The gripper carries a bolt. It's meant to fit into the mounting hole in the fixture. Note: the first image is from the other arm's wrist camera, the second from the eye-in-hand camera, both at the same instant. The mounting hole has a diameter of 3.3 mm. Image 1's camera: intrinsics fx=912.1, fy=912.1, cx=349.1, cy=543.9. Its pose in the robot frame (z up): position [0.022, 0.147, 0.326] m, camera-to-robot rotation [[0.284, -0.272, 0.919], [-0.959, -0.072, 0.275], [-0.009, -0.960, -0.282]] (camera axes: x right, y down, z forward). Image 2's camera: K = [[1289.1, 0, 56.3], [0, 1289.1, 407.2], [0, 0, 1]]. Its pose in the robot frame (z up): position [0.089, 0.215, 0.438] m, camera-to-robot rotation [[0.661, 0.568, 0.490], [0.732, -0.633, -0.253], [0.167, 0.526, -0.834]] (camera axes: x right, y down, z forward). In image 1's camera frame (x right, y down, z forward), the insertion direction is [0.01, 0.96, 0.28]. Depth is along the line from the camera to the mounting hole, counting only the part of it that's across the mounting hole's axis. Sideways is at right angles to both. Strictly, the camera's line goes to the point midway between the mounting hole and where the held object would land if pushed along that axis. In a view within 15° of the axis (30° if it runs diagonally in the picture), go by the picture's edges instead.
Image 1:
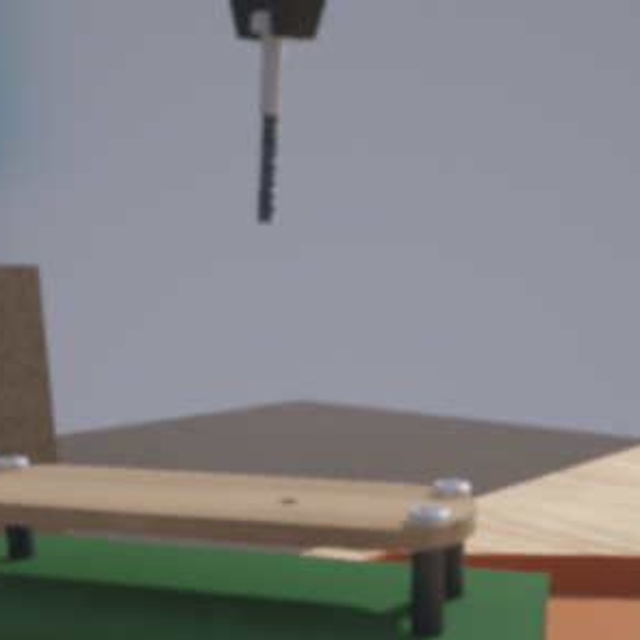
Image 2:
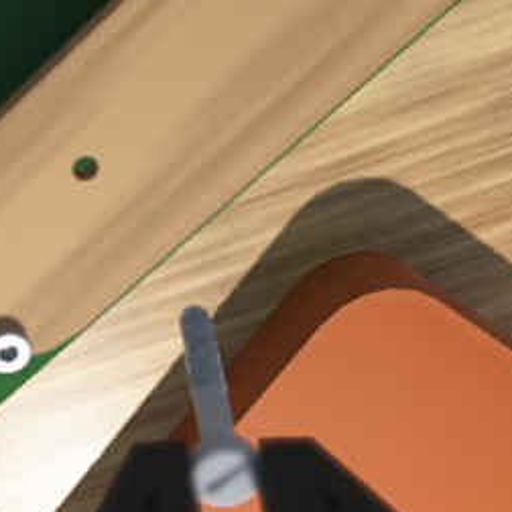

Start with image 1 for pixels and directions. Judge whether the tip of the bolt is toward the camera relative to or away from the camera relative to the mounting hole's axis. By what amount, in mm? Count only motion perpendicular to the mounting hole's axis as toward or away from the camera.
2.1 mm away
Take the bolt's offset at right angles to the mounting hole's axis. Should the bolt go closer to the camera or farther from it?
Closer
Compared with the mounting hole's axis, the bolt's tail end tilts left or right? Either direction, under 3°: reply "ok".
Right
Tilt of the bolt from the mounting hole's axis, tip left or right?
Left
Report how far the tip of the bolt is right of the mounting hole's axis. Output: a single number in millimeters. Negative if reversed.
-2.1
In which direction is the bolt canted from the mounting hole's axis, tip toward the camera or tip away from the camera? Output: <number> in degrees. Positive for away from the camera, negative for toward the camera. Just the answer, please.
8
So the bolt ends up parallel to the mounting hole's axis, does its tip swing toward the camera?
Yes
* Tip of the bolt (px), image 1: (265, 223)
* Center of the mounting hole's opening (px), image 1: (288, 501)
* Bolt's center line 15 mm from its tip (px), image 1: (270, 109)
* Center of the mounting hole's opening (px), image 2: (85, 168)
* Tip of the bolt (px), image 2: (194, 318)
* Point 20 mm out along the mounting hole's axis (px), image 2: (119, 236)
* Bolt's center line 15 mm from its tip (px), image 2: (210, 401)
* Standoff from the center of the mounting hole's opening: 41.2 mm
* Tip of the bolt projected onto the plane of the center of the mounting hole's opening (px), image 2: (108, 160)
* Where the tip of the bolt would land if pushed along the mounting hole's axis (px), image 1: (274, 498)
